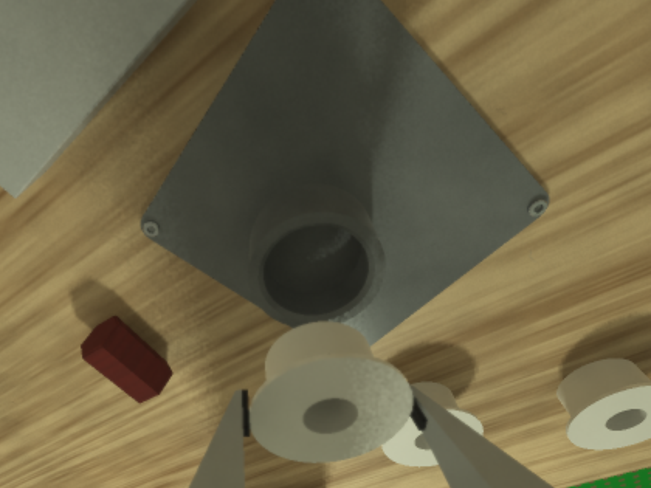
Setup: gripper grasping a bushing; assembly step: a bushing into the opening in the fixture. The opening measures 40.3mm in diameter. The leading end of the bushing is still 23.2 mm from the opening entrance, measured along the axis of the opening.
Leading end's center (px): [317, 362]
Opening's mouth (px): [315, 276]
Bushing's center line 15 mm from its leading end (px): [324, 392]
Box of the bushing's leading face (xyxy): [265, 321, 370, 397]
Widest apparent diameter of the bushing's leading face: 107 px
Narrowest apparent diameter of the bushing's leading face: 74 px
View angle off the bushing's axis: 45.2 deg
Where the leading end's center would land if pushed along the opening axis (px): [312, 324]
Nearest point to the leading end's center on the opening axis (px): [322, 314]
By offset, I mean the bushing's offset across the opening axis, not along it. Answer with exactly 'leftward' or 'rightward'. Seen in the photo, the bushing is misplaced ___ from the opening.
leftward
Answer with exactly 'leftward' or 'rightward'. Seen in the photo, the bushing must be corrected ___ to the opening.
rightward
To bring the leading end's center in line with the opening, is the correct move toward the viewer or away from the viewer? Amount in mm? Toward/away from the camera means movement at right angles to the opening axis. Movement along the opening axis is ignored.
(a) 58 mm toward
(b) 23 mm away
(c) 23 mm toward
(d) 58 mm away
c
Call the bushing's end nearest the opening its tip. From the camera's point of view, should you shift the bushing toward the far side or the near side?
The near side
